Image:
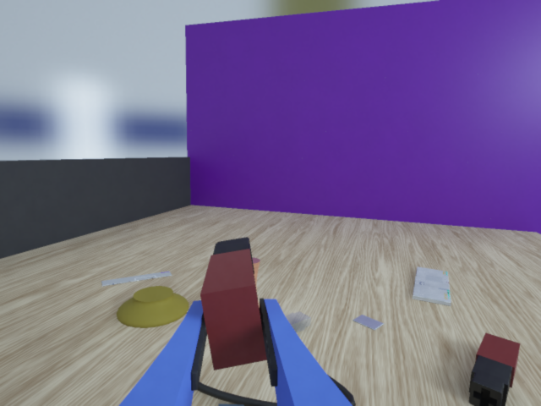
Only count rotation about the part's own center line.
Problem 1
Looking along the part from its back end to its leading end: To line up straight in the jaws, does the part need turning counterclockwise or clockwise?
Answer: Clockwise

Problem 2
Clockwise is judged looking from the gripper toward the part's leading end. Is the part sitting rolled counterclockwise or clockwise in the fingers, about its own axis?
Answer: Counterclockwise

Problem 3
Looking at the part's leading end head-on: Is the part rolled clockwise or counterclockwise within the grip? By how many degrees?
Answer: Clockwise, 9°
